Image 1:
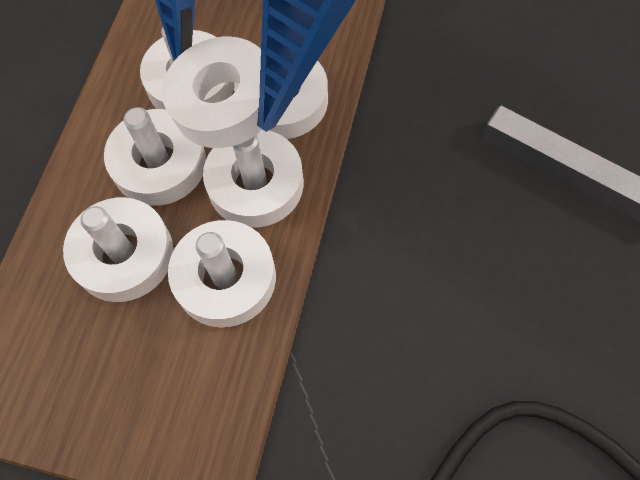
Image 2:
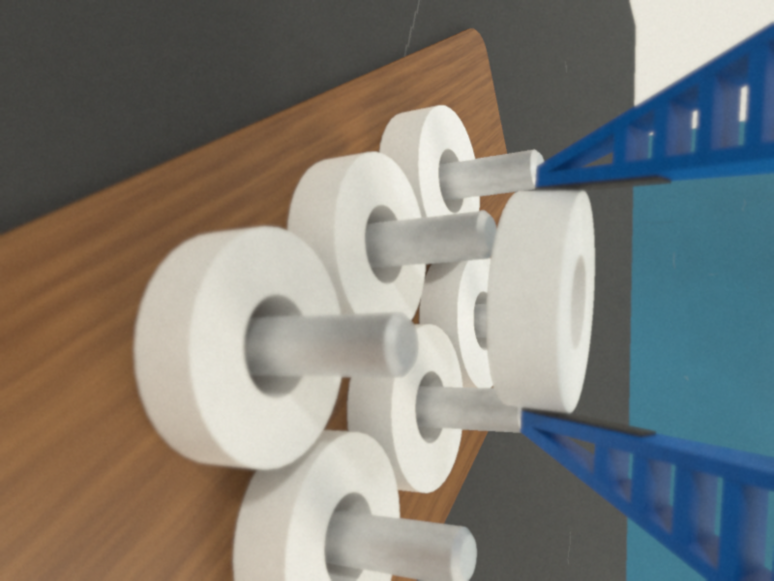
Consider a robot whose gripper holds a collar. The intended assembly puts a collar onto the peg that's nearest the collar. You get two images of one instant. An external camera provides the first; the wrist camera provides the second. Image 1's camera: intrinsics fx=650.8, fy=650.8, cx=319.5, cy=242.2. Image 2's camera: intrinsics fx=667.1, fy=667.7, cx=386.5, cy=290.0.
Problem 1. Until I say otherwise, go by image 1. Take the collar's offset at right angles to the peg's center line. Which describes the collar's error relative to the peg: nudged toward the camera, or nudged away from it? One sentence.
It's nudged away from the camera.

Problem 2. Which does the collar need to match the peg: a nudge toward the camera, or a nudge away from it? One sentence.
It needs a nudge toward the camera.

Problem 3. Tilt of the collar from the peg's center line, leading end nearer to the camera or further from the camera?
nearer

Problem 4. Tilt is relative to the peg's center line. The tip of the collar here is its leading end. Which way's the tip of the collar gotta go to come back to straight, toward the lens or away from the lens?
Away

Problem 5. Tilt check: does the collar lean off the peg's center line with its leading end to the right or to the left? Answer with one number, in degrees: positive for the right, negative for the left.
7
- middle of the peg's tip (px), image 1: (244, 138)
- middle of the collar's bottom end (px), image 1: (225, 101)
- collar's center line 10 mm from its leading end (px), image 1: (216, 82)
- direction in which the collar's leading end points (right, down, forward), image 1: [0.16, 0.39, 0.91]
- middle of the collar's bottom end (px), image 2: (515, 298)
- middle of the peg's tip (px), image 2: (491, 234)
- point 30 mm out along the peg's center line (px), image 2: (671, 217)
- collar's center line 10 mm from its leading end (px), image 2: (576, 301)
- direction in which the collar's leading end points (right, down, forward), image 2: [-0.91, -0.06, 0.41]
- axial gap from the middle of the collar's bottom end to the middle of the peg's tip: 5.5 mm
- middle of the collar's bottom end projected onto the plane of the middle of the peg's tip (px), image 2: (485, 299)
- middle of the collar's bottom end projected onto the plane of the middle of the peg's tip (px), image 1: (228, 111)

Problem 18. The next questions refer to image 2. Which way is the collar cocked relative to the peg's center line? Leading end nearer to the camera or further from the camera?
nearer

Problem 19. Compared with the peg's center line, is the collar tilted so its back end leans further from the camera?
yes

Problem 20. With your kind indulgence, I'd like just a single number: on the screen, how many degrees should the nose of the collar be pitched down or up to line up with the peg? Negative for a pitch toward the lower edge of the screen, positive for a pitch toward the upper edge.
-6°

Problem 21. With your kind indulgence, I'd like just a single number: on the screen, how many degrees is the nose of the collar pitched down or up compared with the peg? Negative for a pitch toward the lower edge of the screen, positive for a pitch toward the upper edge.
+6°
